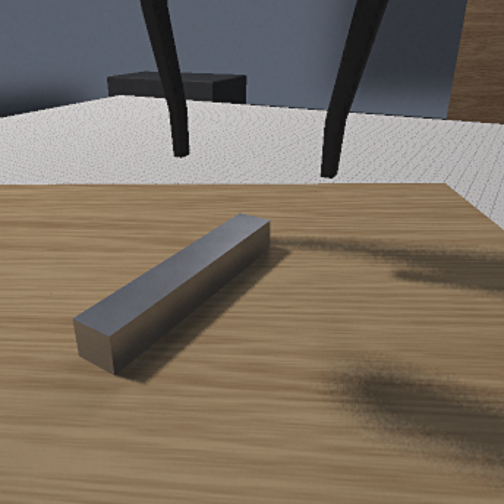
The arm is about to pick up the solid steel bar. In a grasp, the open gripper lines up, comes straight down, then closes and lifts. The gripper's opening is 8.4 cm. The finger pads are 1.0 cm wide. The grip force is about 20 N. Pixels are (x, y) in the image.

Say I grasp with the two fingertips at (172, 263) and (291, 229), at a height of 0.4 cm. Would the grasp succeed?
No.
